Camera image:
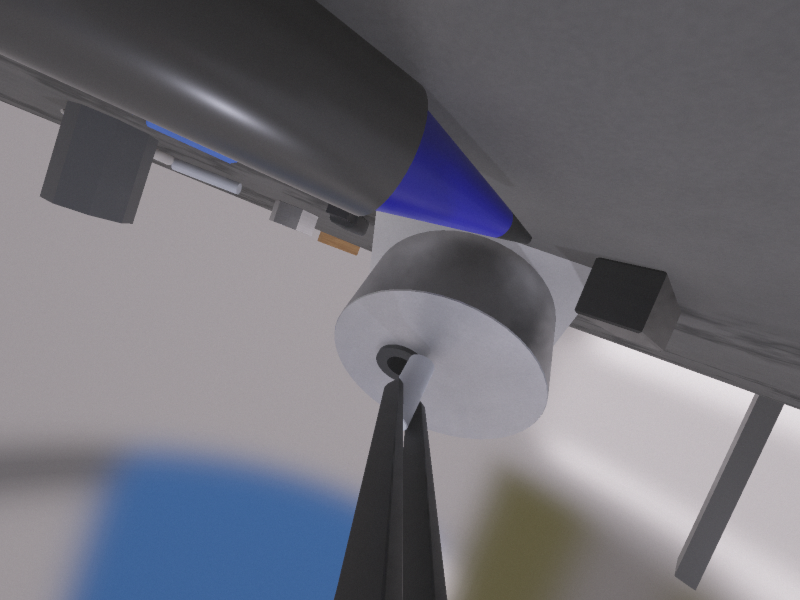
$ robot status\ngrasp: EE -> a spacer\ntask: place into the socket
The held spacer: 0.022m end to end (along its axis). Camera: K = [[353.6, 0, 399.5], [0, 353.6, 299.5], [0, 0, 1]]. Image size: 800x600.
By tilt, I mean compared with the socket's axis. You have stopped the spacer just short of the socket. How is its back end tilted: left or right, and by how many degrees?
Left, 3°
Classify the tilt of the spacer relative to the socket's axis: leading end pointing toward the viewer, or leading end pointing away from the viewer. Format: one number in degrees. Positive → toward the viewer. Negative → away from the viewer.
-1
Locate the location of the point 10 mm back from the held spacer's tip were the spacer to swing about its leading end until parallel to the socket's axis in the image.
(411, 389)
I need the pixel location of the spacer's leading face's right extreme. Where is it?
(434, 370)
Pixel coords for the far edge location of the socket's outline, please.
(397, 374)
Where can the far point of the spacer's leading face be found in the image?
(418, 371)
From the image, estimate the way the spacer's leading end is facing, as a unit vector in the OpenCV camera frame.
[0.41, -0.60, 0.69]
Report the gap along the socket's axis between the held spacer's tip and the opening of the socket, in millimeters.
1.9
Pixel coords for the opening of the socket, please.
(400, 366)
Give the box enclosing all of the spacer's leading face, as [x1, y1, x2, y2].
[409, 354, 434, 373]
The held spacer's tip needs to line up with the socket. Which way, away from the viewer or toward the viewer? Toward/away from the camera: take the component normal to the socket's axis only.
Away
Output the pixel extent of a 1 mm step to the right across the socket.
2.9
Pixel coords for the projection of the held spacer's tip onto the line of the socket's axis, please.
(398, 371)
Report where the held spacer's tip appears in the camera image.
(421, 364)
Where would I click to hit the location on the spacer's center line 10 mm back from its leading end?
(409, 388)
